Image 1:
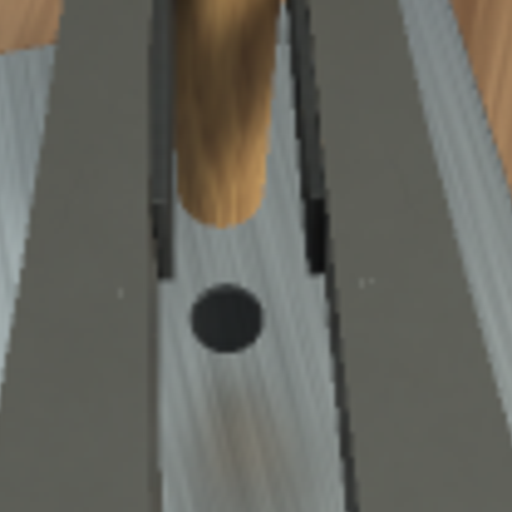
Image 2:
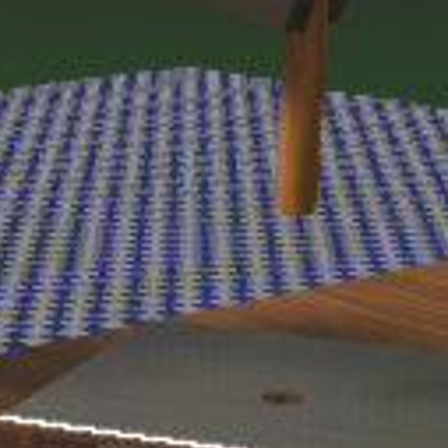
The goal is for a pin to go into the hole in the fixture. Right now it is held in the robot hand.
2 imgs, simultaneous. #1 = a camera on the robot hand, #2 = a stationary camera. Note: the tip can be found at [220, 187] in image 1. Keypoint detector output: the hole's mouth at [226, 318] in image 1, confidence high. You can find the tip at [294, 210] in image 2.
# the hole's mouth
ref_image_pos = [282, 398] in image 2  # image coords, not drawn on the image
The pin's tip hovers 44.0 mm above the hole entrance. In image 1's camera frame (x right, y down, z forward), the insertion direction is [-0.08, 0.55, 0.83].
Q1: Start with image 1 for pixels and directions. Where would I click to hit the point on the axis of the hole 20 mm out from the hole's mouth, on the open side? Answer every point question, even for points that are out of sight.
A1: [224, 268]
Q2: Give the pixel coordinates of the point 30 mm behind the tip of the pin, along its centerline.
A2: [224, 51]
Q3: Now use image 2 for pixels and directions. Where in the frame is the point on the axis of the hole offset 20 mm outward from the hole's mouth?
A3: [286, 313]
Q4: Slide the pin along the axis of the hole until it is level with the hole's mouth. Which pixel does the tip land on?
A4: [285, 398]
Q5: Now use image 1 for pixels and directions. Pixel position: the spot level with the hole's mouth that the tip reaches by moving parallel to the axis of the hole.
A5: [226, 313]
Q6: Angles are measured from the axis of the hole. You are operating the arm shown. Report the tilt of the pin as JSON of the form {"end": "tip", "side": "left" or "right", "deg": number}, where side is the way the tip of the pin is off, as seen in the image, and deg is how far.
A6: {"end": "tip", "side": "left", "deg": 1.7}
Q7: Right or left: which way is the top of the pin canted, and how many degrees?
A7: Right, 1.7 degrees
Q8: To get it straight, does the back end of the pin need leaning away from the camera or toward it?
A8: Toward the camera
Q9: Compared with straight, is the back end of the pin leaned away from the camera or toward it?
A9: Away from the camera
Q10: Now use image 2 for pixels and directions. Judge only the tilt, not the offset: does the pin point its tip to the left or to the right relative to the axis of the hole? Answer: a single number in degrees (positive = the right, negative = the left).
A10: -0.8
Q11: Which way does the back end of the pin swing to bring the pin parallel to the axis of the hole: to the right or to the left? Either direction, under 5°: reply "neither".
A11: neither
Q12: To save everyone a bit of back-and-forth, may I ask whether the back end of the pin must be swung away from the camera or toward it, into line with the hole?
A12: Away
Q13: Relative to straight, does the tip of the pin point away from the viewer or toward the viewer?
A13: away
